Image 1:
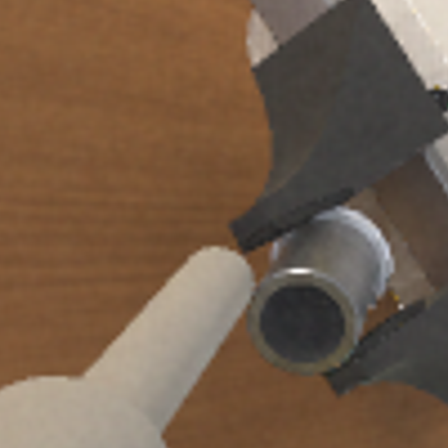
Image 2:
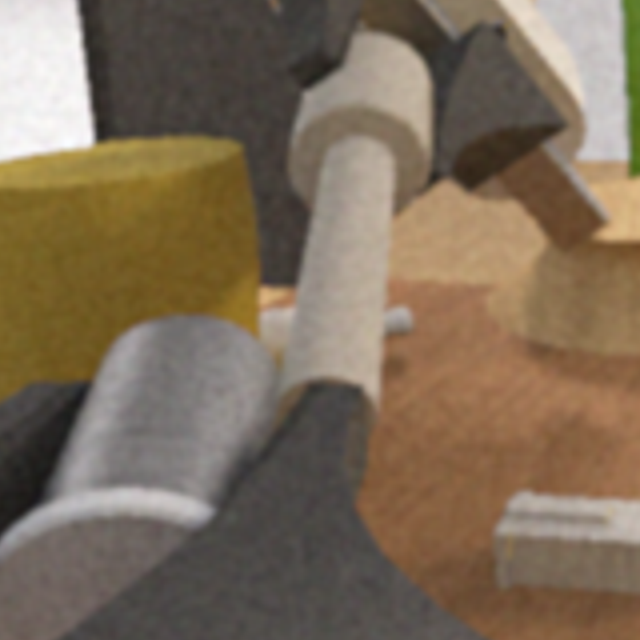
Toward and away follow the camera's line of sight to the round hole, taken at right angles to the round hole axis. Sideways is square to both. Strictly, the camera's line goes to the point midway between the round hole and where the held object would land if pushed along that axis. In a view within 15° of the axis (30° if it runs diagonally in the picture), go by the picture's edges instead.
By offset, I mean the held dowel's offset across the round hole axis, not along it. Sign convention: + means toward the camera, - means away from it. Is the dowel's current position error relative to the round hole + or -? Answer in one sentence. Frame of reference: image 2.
The error is -.
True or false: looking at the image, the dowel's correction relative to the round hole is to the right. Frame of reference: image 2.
False
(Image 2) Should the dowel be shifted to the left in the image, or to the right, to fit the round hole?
It should be shifted to the left.
